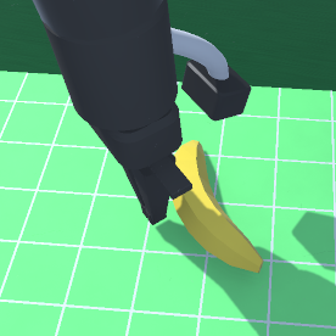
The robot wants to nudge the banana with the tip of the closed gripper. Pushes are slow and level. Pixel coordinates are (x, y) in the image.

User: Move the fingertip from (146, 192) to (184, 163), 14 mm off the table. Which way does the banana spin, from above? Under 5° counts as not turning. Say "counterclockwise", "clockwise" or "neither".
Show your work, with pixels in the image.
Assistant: In the image, it goes mostly right.
The center of mass is at (202, 203).
The push's line passes above the center of mass.
Pushing right, above the center of mass, turns it clockwise.
Answer: clockwise
